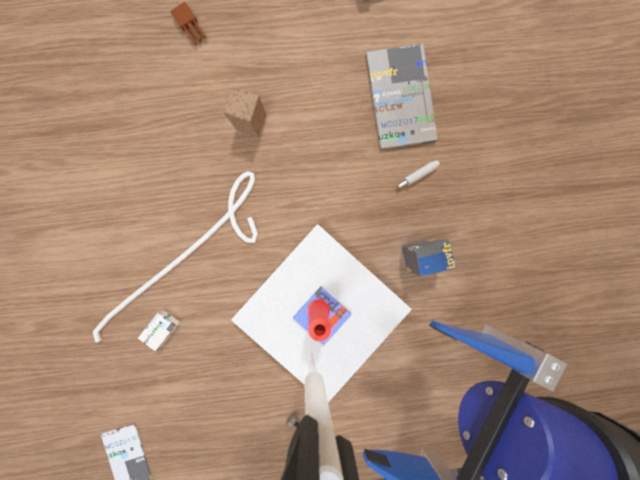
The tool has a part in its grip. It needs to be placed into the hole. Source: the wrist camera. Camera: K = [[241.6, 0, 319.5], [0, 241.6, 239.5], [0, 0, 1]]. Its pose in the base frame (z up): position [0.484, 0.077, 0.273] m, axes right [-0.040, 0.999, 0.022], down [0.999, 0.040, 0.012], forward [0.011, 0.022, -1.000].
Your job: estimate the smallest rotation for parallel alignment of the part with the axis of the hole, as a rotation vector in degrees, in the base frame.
[3, 6, 0]

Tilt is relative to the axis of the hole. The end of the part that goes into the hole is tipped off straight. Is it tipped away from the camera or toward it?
away

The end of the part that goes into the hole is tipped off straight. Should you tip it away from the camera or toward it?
toward

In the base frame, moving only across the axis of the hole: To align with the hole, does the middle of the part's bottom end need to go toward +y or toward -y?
+y

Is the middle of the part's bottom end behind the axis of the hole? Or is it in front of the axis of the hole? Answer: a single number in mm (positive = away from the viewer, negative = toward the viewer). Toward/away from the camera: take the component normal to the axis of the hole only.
11.7
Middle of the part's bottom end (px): [310, 350]
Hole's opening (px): [319, 330]
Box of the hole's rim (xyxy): [313, 323, 325, 336]
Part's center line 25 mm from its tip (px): [312, 364]
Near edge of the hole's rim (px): [319, 323]
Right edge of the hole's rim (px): [325, 330]
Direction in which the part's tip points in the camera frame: [-0.08, 0.09, 0.99]
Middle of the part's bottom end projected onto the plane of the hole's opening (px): [310, 344]
